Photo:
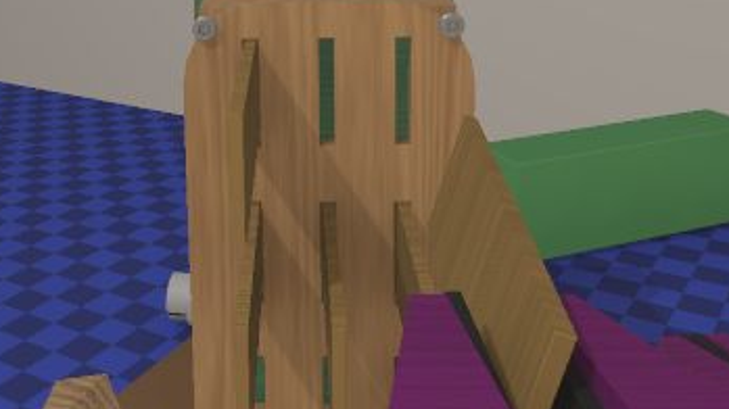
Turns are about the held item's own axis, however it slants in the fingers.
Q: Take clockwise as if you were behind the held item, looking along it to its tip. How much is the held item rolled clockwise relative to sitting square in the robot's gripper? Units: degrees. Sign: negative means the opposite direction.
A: 16.5

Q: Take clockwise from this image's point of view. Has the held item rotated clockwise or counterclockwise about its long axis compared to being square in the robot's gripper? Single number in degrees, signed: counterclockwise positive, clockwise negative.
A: -16.5

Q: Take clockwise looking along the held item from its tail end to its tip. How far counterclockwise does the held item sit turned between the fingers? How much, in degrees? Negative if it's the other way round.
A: -16.5
